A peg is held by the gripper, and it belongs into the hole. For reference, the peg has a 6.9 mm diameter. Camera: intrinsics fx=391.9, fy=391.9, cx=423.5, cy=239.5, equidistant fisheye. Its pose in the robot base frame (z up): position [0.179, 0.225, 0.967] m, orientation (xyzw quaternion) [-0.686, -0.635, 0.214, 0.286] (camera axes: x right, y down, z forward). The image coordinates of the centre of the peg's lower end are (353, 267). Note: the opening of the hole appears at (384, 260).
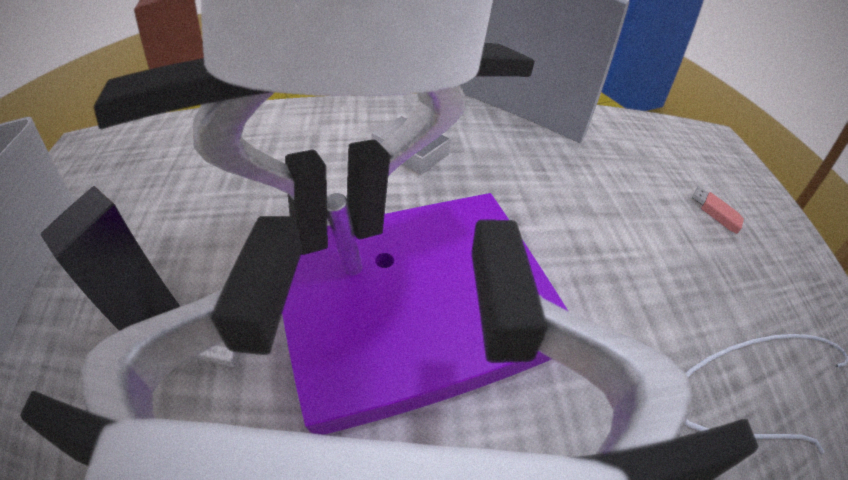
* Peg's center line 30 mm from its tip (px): (338, 215)
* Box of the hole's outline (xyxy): [375, 252, 394, 267]
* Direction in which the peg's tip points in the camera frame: [0.00, 0.57, 0.82]
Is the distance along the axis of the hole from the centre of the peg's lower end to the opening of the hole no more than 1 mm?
Yes
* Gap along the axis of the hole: 0.8 mm
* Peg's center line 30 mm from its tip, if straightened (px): (346, 207)
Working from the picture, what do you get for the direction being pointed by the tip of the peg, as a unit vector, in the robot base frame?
[-0.11, 0.08, -0.99]
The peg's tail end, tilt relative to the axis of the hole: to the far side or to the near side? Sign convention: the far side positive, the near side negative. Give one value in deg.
-6.0
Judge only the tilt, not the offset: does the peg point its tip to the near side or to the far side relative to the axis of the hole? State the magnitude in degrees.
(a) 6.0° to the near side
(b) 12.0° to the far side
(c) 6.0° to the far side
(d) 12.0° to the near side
c
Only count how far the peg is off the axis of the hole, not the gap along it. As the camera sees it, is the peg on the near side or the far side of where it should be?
the near side
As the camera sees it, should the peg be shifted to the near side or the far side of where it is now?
the far side
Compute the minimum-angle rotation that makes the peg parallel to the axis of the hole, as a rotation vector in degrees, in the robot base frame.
[-5, -6, 0]
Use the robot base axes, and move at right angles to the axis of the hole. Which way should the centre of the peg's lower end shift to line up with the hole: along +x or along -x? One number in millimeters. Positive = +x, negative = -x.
-3.6
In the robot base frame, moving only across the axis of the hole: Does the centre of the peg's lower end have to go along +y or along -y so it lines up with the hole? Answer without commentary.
+y
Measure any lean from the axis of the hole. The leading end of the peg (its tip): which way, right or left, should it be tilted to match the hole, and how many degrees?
Left, 4.8°
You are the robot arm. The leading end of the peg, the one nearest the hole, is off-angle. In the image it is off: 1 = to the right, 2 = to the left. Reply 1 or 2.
1
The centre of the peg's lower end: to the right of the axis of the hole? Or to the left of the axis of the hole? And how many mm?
Left, 11.6 mm
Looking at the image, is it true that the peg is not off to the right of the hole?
Yes
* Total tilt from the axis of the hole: 7.7°
